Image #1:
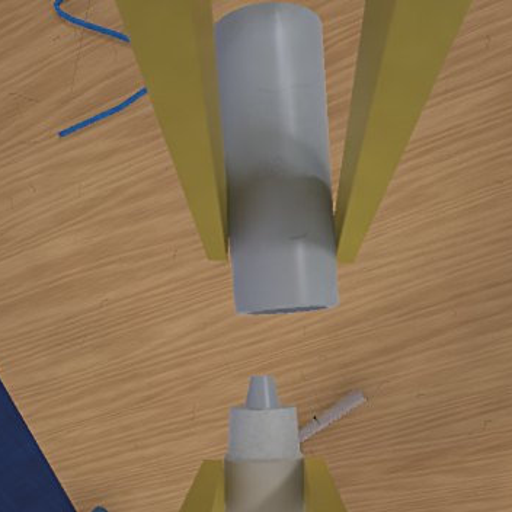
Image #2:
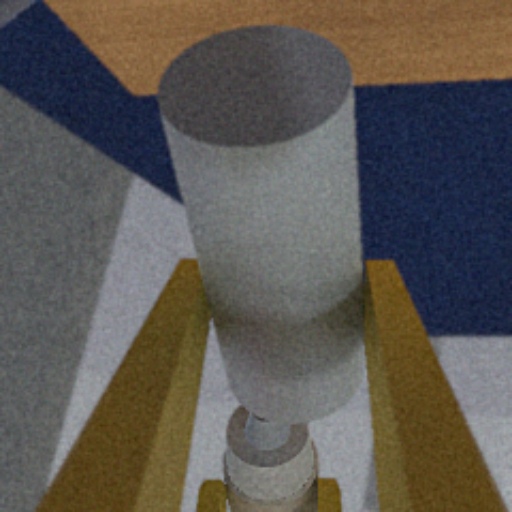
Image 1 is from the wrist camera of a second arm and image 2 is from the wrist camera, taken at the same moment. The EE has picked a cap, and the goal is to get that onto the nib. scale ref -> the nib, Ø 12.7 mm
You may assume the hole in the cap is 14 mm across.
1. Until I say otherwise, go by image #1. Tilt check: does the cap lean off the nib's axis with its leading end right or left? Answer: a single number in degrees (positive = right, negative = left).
3
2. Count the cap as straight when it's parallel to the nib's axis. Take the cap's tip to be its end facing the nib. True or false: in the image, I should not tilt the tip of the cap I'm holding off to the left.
False
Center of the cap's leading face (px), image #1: x=287, y=310
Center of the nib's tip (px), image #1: x=262, y=375
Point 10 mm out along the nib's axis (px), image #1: x=260, y=317
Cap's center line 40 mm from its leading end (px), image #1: x=269, y=61
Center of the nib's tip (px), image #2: x=265, y=408
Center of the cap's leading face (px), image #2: x=296, y=363
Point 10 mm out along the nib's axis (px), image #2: x=261, y=366
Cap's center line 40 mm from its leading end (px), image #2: x=259, y=118
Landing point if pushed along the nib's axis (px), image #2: x=298, y=410
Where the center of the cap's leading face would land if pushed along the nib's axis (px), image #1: x=288, y=375
